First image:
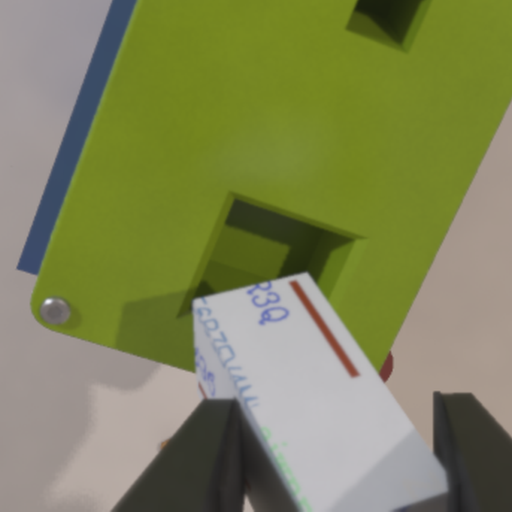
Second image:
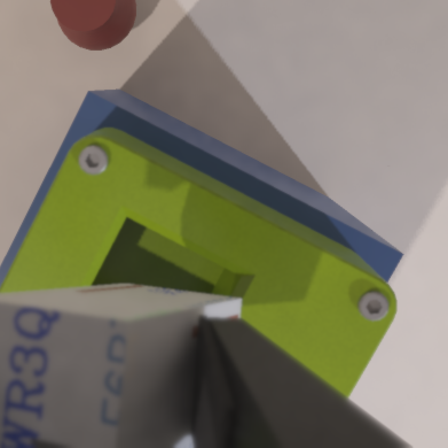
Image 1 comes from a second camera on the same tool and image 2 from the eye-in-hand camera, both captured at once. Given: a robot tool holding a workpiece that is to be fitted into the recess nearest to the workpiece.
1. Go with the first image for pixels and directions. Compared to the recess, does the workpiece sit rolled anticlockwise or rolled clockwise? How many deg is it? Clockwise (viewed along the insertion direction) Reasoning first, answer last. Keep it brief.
Across its leading end, its midline runs from [195, 347] to [306, 319]
Matched to the recess, that would run from [199, 327] to [301, 338]
So it's rolled about 24° anticlockwise
Answer: 24° anticlockwise

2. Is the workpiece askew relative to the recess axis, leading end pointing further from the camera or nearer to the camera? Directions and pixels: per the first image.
Nearer

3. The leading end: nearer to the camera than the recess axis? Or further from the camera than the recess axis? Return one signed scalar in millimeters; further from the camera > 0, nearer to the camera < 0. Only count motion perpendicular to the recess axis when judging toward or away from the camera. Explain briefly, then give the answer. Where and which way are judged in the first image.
The first image: leading end at [251, 333], recess at [272, 279]
The second image: leading end at [176, 351], recess at [153, 304]
Let g be the gap along the axis, d the offset away from the first image's camera, and s the offset to the right in the first image
s ≈ -4.9 mm
In the first image it looks 9.4 mm out along the axis: 0.46 g + 0.89 d + 0.02 s = 9.4
In the second image it looks 7.7 mm out along the axis: 0.26 g - 0.96 d + 0.09 s = 7.7
Solving: g = 24.3 mm, d = -1.9 mm
Answer: -1.9

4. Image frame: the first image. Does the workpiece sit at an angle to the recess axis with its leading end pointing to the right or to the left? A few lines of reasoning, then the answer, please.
Leading end at [251, 333]
30 mm back along its center line: [315, 443]
If it were straight, that would be at [257, 428]
The difference has a component of 56.7 px to the right
At about 6.22 px/mm, that's 56.7 / 6.22 = 9.1 mm
Its rear end leans asin(9.1 / 30) = 18° that way, so its leading end points to the left
Answer: Left

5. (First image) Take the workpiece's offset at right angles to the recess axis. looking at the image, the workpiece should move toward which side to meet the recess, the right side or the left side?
the right side
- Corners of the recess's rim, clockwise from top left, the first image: [234, 202], [357, 243], [307, 351], [187, 314]
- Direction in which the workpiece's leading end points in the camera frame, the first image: [-0.41, -0.47, 0.78]
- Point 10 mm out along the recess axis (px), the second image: [152, 318]
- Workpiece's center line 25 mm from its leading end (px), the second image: [126, 369]
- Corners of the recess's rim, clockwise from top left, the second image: [126, 218], [242, 278], [181, 390], [67, 330]
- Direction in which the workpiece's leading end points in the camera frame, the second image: [0.38, 0.09, 0.92]
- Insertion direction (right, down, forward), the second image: [0.09, -0.10, 0.99]
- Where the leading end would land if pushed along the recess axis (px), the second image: [177, 314]
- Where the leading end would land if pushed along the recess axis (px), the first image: [248, 273]

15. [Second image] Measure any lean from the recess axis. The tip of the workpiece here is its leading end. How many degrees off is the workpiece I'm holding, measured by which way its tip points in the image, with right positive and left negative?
18°

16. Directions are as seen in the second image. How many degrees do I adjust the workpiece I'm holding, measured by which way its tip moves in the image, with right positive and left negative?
-18°
